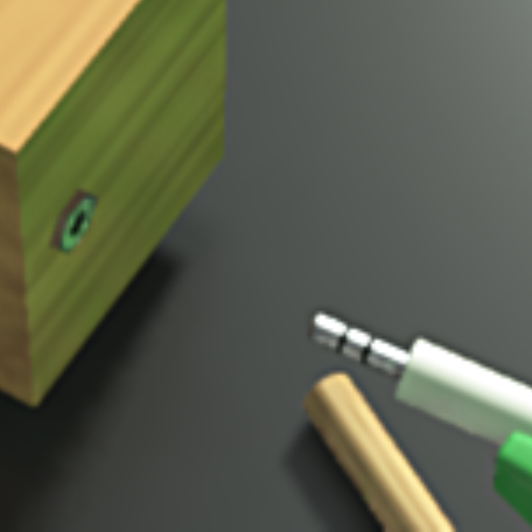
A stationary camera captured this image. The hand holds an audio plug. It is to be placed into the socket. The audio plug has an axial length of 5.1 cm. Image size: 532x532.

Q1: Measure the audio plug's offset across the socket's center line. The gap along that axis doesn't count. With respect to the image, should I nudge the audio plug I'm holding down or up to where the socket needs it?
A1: down

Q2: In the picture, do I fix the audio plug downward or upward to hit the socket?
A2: Fix it downward in the picture.

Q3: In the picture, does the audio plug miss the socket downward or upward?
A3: It misses upward in the picture.

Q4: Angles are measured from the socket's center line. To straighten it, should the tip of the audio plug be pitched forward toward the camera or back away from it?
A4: The tip should be pitched back away from the camera.

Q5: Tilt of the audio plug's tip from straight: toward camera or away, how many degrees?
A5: Toward, 7°

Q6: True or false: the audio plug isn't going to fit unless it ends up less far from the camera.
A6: False

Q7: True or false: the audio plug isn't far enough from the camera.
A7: True

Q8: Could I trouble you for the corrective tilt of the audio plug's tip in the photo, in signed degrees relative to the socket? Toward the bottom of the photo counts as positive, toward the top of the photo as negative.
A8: -4°

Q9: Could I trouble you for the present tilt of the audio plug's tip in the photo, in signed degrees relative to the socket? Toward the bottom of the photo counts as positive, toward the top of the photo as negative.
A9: +4°

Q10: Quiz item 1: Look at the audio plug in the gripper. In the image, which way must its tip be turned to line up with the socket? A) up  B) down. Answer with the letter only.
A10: A
